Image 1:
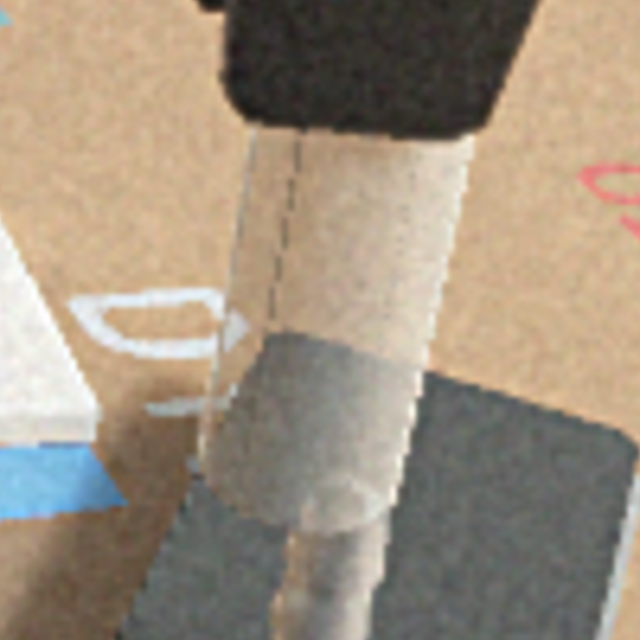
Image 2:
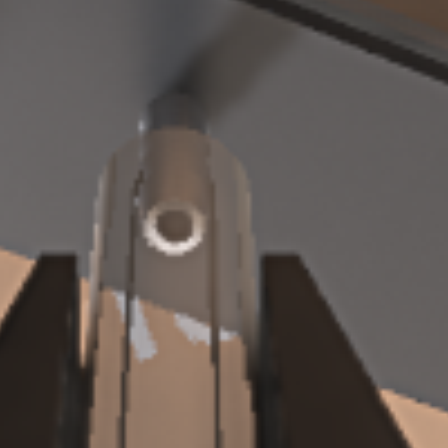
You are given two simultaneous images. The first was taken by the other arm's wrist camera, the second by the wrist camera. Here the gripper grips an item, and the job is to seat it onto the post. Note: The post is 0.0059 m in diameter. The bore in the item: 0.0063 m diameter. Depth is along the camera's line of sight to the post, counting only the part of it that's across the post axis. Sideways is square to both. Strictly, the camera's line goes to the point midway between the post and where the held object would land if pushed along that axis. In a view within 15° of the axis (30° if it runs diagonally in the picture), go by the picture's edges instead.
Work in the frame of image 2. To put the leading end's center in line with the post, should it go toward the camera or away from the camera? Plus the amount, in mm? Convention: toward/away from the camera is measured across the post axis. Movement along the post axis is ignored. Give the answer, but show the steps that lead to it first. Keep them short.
Image 2: leading end at (173, 195), post at (174, 226)
Image 1: leading end at (295, 476), post at (348, 500)
Let g be the gap along the axis, d the offset away from image 2's camera, and s the offset to the right in image 2
s ≈ 0.0 mm
In image 2 it looks -2.4 mm out along the axis: 0.47 g + 0.88 d = -2.4
In image 1 it looks 0.5 mm out along the axis: 0.84 g + 0.18 d + 0.52 s = 0.5
Solving: g = 1.3 mm, d = -3.4 mm
So: away, 3.4 mm
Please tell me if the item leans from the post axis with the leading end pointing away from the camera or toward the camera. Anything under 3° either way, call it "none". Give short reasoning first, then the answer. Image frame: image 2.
If it were straight, the item would be seen about 27° from end-on
It's seen about 26° from end-on
Its rear end leans 27 - 26 = 1° toward the camera, so its leading end points away from the camera
So: none
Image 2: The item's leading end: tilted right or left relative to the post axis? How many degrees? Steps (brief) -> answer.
Leading end at (173, 195)
30 mm back along its center line: (170, 405)
If it were straight, that would be at (173, 413)
The difference has a component of 3.5 px left
At about 15.89 px/mm, that's 3.5 / 15.89 = 0.2 mm
Its rear end leans asin(0.2 / 30) = 0° that way
So: 0°
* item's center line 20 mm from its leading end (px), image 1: (356, 165)
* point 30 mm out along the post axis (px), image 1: (456, 23)
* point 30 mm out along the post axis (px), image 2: (174, 446)
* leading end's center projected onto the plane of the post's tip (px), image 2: (173, 186)
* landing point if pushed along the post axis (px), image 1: (291, 496)
